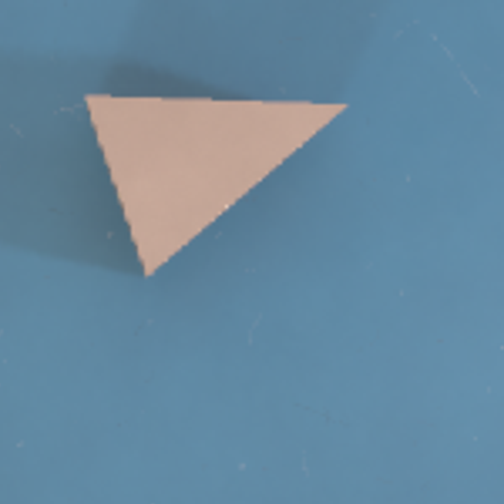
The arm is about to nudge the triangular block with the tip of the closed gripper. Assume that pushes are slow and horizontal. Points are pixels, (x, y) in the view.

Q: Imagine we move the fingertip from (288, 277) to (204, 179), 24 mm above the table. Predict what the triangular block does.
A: It slides along with almost no turn.
